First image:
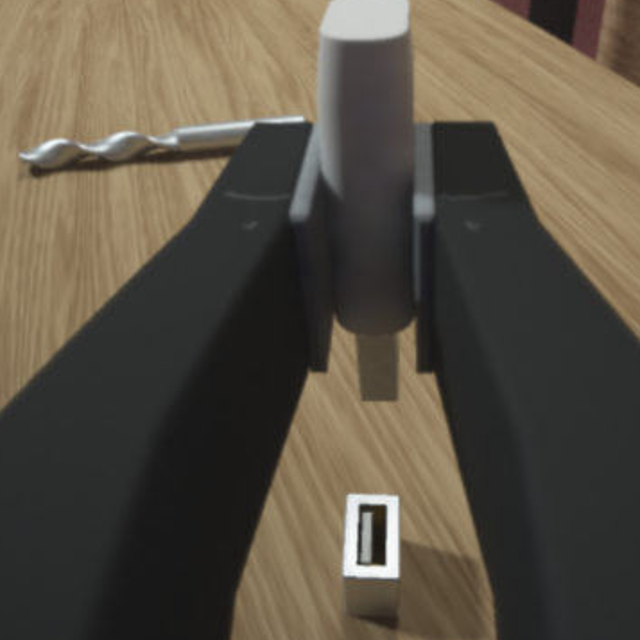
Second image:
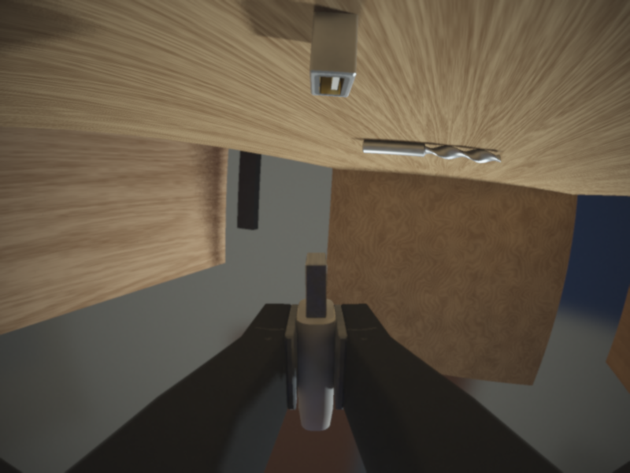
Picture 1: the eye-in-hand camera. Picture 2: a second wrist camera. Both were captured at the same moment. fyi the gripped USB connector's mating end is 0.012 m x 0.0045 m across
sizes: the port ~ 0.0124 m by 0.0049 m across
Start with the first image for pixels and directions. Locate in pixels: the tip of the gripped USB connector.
[381, 366]
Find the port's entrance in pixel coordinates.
[372, 534]
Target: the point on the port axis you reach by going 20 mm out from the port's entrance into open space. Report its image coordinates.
[372, 460]
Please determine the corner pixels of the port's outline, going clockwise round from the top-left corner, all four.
[358, 503], [388, 504], [387, 567], [355, 566]
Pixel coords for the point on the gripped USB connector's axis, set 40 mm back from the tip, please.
[367, 57]
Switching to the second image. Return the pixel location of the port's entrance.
[330, 86]
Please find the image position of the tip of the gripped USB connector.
[316, 257]
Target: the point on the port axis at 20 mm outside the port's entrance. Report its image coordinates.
[325, 176]
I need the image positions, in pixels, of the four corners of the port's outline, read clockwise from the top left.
[319, 76], [344, 77], [340, 94], [319, 93]
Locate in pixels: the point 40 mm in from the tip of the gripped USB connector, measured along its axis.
[315, 403]
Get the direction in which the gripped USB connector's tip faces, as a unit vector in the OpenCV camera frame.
[0.00, -0.99, -0.15]
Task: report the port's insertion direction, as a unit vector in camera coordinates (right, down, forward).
[0.06, -0.98, -0.17]
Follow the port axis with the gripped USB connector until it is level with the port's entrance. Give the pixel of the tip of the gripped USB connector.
[326, 87]
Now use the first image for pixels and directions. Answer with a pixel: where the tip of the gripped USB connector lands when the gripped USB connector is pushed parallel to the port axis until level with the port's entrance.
[378, 529]
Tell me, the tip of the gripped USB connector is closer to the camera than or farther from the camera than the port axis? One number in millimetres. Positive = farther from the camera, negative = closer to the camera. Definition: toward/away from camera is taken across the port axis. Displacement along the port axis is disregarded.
1.1
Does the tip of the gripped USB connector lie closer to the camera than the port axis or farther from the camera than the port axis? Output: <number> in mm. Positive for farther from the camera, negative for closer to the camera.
1.1
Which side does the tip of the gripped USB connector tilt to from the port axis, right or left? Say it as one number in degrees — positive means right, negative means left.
3
